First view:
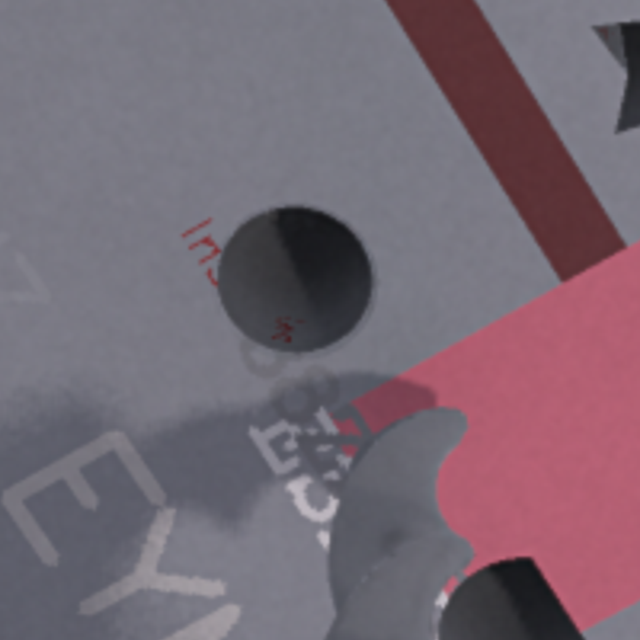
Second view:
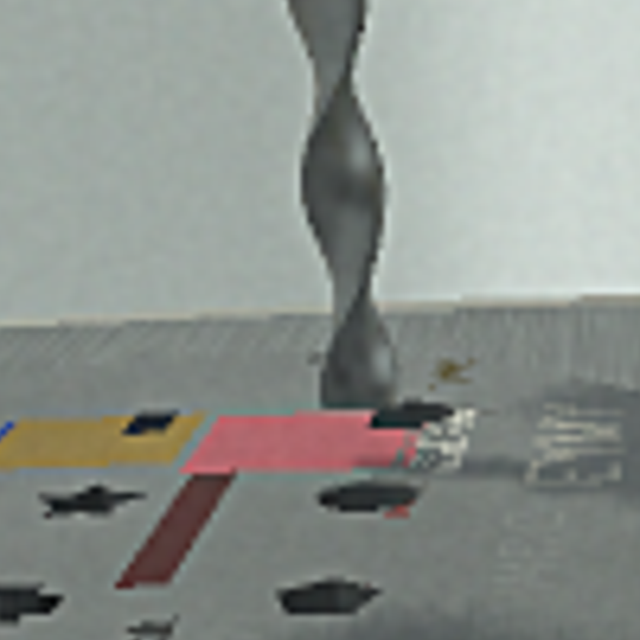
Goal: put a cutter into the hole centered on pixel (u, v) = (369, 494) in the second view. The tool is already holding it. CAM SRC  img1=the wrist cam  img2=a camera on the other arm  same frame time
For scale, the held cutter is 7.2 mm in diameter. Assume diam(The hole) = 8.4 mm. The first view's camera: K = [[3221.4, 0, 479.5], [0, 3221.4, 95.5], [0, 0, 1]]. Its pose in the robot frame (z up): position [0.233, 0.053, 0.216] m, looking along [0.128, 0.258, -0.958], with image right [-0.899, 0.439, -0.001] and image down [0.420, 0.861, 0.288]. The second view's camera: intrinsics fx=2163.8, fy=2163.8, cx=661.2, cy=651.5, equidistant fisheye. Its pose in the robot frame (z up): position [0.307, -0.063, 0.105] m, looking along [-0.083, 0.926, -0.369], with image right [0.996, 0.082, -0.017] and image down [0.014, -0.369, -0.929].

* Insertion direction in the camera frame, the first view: [0.00, -0.29, 0.96]
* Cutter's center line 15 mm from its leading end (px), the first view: (401, 553)
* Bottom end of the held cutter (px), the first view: (408, 446)
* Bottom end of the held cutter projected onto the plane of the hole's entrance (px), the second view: (365, 461)

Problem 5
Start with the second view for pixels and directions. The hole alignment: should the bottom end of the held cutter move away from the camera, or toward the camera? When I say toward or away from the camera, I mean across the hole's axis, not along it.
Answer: Toward

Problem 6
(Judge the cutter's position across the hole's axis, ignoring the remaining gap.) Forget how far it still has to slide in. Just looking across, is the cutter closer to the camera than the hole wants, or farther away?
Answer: farther away
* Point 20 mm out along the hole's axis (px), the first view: (270, 425)
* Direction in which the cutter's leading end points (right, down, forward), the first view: [0.00, -0.24, 0.97]
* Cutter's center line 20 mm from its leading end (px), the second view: (341, 175)
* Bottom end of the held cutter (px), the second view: (362, 404)
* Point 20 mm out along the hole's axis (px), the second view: (355, 254)

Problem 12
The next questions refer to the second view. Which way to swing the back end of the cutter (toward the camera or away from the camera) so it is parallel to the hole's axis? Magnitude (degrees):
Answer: Away, 2 degrees

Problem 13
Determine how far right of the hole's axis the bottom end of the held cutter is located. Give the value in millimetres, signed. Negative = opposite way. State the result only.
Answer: -0.1
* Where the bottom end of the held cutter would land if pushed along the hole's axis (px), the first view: (410, 410)
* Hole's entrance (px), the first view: (294, 282)
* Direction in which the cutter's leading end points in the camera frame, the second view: [0.04, 0.91, 0.41]

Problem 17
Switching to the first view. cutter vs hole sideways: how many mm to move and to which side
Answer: 7.0 mm, left

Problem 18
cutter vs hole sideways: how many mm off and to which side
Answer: 7.0 mm, right

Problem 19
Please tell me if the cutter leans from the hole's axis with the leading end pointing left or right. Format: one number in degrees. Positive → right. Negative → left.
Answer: 0
